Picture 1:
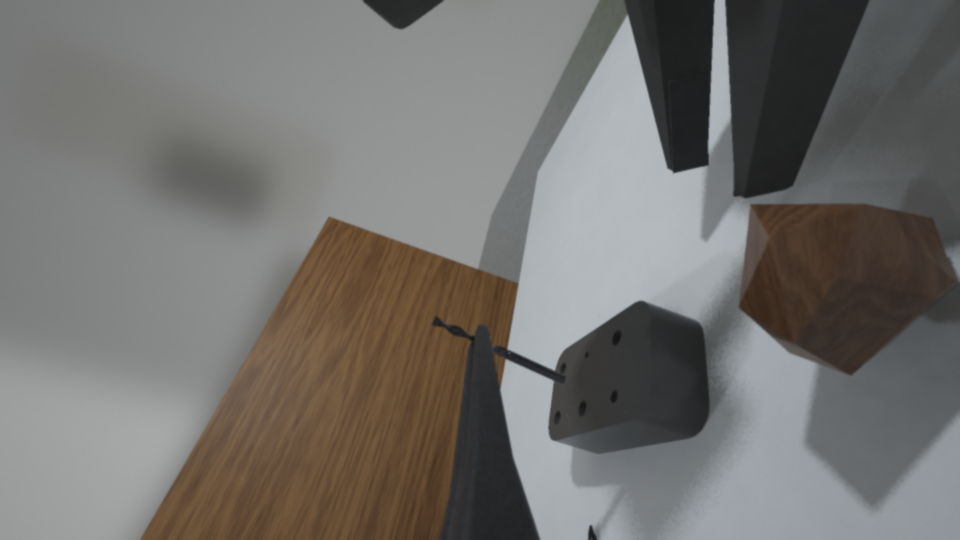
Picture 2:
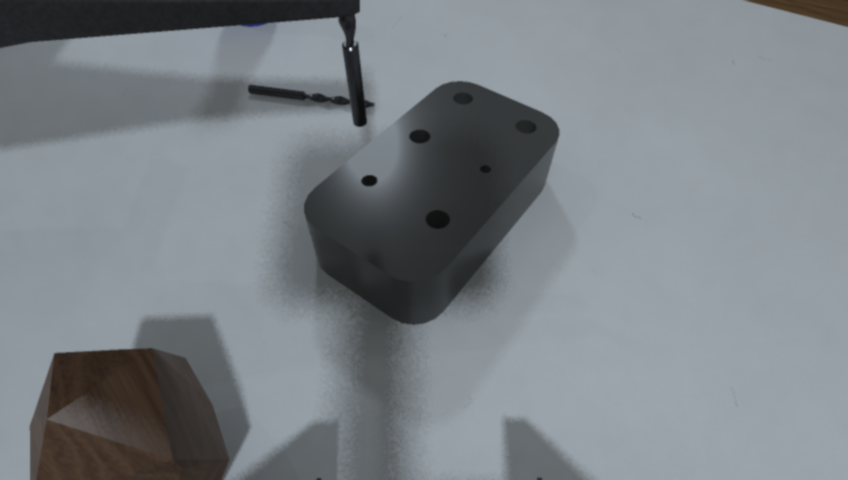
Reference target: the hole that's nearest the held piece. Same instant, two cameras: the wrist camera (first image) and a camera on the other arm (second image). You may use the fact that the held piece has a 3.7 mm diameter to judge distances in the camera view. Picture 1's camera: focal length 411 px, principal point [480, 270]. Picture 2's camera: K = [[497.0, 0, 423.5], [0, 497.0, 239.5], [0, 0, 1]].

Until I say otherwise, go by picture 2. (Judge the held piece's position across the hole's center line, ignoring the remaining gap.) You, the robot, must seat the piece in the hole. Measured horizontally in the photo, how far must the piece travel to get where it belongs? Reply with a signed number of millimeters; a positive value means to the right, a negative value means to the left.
+0.7 mm

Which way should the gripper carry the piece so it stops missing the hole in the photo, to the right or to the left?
It should carry it to the right.

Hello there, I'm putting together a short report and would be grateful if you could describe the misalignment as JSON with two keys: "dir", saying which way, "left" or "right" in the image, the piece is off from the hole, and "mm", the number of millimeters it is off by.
{"dir": "left", "mm": 0.7}

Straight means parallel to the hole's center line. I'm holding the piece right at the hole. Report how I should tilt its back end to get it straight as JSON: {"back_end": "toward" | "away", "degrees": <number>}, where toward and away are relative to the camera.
{"back_end": "away", "degrees": 7}

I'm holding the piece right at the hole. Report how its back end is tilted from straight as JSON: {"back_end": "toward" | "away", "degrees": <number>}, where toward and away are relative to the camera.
{"back_end": "toward", "degrees": 7}
